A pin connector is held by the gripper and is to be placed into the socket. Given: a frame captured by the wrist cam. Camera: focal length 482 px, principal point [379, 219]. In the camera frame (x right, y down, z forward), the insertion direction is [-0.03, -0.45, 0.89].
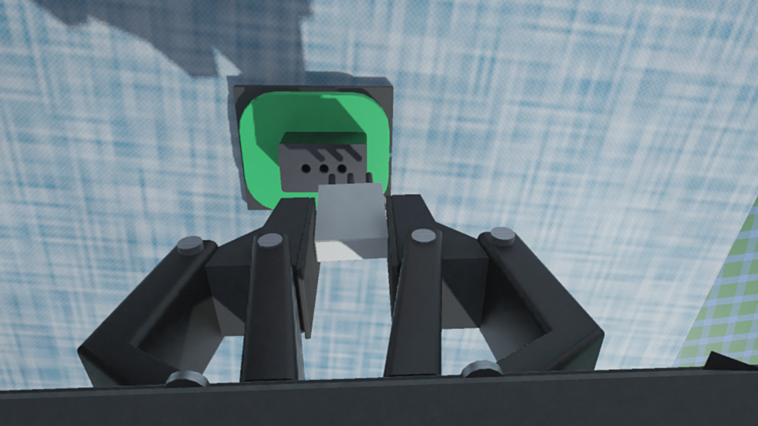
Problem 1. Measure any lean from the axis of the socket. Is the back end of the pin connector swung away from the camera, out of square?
Yes

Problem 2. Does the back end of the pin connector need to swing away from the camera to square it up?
No

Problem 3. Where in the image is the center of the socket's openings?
[323, 168]

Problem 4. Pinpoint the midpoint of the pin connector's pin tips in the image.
[350, 175]

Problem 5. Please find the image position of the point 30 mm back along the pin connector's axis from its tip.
[352, 245]

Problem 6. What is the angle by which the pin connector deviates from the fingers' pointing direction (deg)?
6.3°

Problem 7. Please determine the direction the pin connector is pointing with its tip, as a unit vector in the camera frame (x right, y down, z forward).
[-0.06, -0.60, 0.80]

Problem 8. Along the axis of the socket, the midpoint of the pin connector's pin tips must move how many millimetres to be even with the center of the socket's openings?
4 mm

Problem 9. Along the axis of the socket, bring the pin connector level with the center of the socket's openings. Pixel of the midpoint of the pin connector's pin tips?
[350, 170]

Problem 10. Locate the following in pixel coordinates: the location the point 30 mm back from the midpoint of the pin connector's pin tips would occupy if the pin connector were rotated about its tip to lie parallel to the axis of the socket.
[347, 226]
